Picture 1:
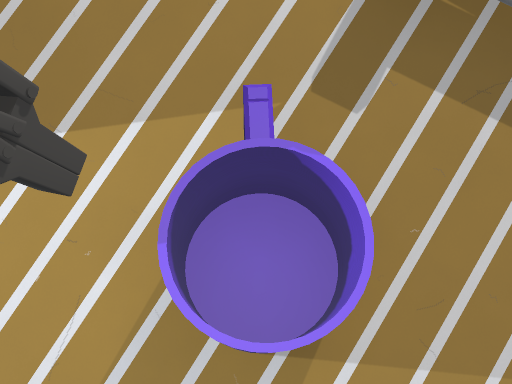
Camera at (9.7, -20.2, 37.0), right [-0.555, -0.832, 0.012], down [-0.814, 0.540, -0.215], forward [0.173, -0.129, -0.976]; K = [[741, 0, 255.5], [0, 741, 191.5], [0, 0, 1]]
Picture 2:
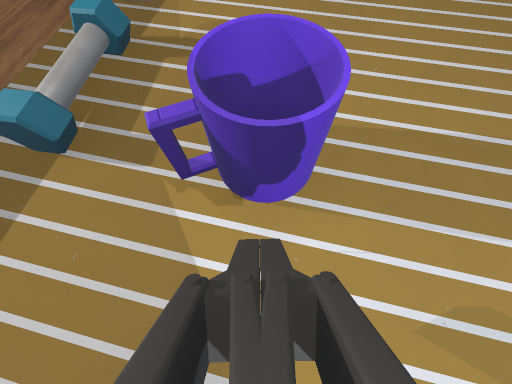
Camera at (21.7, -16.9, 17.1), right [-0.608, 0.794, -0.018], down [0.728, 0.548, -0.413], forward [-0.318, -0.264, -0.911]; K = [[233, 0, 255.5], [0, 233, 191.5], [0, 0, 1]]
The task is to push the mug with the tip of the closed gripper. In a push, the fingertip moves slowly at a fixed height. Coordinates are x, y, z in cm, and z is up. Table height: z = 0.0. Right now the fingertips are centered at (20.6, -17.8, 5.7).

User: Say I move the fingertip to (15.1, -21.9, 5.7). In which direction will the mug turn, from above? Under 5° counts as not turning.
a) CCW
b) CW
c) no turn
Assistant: c

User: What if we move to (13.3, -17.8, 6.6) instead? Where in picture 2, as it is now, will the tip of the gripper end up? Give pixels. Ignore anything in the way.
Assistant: (341, 148)

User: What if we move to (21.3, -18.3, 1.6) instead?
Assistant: (247, 276)
